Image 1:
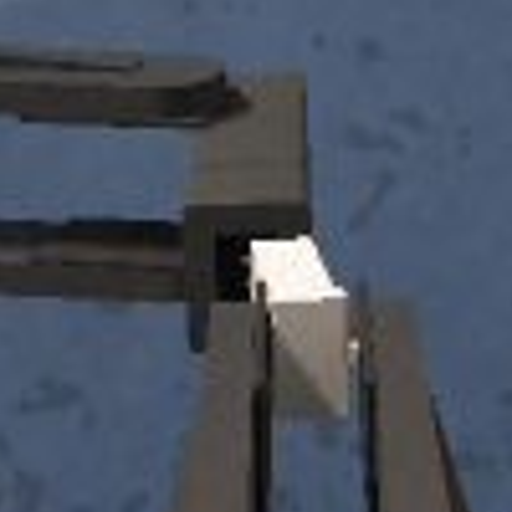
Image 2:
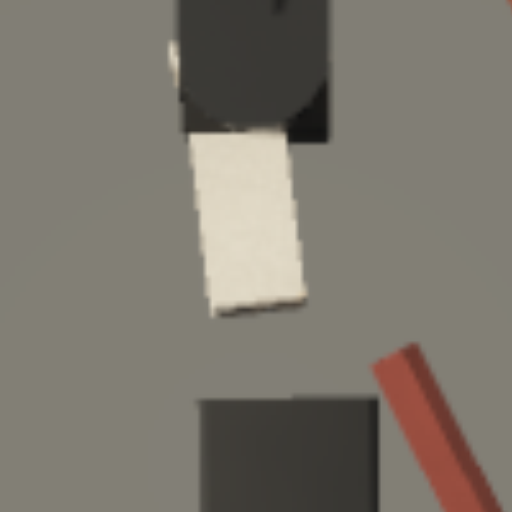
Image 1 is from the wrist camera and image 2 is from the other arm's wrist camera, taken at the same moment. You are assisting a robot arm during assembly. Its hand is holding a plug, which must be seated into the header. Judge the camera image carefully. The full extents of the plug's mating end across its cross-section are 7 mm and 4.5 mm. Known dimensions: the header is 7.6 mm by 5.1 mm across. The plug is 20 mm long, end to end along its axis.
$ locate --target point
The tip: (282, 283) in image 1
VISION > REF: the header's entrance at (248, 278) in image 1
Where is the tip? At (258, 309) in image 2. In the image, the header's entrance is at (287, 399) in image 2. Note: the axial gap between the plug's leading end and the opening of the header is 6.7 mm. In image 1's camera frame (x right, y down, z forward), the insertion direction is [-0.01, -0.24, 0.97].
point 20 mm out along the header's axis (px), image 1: (243, 379)
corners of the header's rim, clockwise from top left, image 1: (213, 235), (277, 232), (281, 321), (218, 324)
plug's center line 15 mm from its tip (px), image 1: (302, 338)
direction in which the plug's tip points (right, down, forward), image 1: [-0.11, -0.14, 0.98]
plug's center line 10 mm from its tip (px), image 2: (243, 177)
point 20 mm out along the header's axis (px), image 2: (283, 123)
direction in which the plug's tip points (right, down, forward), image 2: [0.12, 0.99, -0.09]
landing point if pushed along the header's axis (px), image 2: (260, 399)
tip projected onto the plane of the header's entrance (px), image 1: (282, 253)
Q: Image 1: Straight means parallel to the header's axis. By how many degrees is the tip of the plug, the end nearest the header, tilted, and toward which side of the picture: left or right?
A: 6° to the left
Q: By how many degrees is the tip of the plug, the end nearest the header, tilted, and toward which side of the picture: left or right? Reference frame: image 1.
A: 6° to the left
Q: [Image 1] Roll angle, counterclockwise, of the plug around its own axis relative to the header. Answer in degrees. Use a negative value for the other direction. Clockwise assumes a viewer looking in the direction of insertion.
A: -1
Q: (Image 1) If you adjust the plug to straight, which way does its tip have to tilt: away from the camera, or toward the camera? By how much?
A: Toward the camera, 6 degrees
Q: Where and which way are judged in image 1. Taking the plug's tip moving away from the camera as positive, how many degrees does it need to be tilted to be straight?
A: -6°
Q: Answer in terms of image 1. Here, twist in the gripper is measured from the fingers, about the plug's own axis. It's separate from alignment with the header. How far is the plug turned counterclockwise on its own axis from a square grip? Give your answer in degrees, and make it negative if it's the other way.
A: 0
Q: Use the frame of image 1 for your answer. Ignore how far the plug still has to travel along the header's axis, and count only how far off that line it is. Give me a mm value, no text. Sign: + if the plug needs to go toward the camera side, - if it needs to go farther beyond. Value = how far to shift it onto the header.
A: -2
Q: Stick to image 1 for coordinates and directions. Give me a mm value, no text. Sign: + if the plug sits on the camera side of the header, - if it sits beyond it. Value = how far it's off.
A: 2
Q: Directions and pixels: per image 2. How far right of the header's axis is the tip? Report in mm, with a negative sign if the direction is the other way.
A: -2
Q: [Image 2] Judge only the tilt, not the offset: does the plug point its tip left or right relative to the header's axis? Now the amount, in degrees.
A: 6 degrees right
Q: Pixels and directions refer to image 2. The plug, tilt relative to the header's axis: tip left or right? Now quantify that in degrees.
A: 6 degrees right
